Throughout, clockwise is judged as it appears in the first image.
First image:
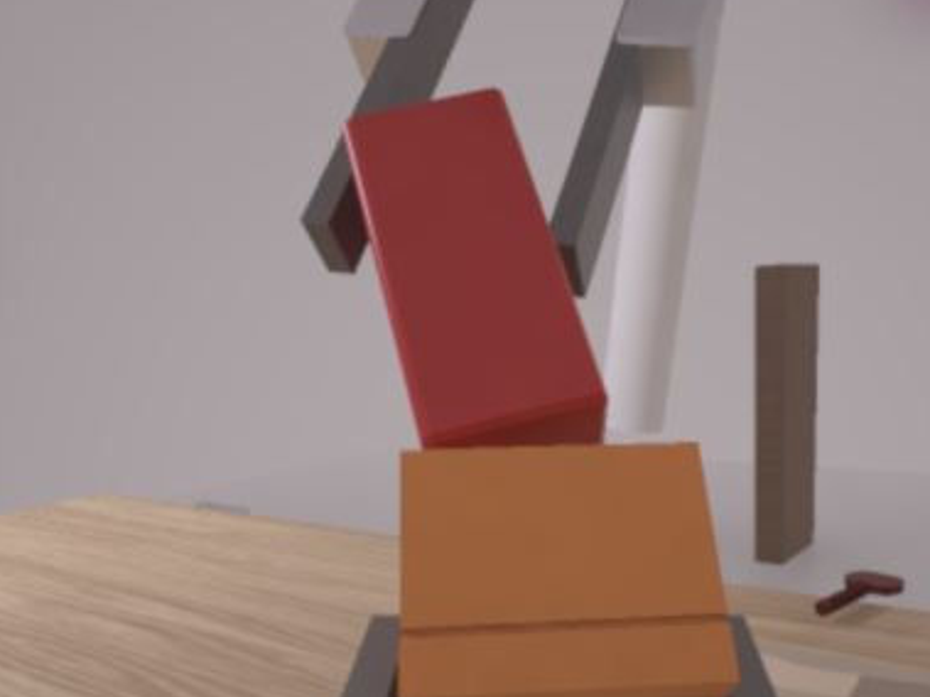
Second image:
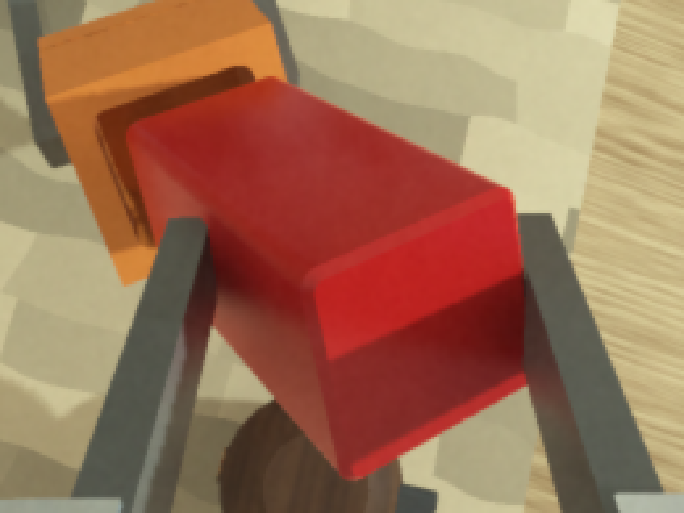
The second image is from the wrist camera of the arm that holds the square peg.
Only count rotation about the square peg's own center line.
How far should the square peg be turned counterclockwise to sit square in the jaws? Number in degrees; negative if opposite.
+10
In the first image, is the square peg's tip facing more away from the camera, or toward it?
Toward
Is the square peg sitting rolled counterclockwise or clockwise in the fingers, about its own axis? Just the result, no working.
Clockwise
